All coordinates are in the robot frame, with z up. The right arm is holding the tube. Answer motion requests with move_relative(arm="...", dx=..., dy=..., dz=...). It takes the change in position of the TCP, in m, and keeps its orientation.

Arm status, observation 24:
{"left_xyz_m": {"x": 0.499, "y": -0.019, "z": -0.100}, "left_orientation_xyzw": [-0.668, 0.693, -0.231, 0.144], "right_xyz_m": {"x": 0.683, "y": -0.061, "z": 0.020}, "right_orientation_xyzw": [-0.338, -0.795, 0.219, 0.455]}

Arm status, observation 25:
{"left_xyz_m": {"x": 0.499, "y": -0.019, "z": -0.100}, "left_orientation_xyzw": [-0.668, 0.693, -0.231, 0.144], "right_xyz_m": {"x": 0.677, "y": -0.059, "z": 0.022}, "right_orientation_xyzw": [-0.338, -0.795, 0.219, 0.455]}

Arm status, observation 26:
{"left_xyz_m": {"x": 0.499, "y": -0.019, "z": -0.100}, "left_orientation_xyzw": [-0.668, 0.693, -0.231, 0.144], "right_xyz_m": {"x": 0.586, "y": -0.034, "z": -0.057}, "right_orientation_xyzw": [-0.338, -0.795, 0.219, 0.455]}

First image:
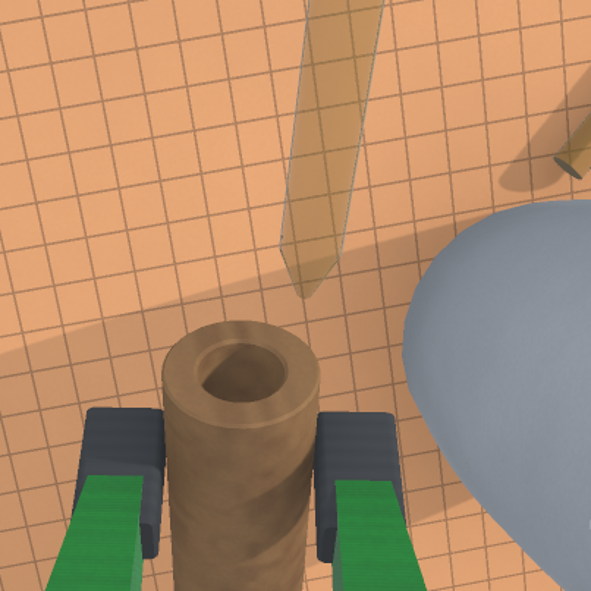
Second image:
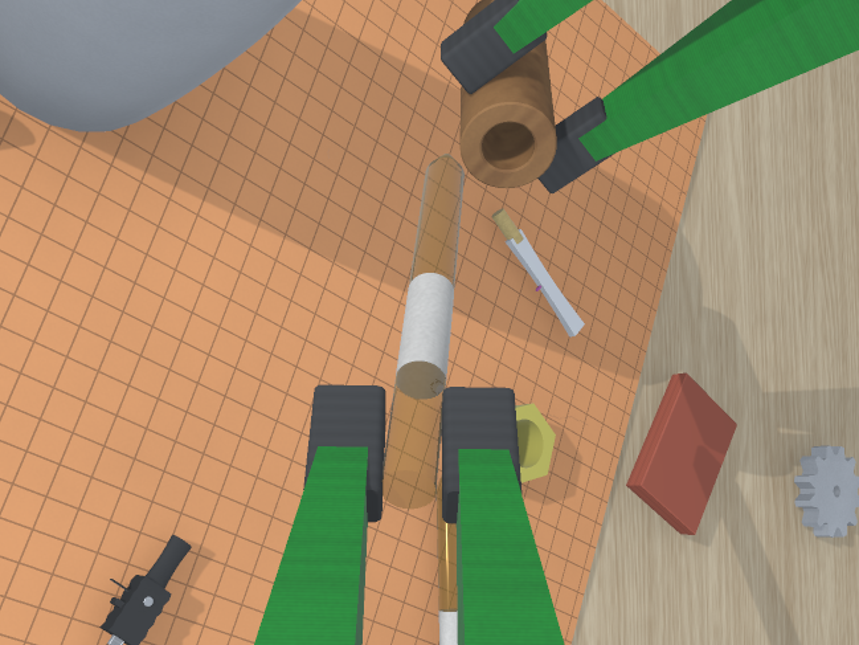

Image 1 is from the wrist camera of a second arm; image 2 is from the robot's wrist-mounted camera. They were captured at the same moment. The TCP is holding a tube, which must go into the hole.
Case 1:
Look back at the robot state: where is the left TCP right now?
{"x": 0.499, "y": -0.019, "z": -0.100}
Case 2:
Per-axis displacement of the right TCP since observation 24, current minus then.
{"x": -0.097, "y": 0.027, "z": -0.077}
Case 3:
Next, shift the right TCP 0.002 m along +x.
move_relative(arm="right", dx=0.002, dy=0.000, dz=0.000)
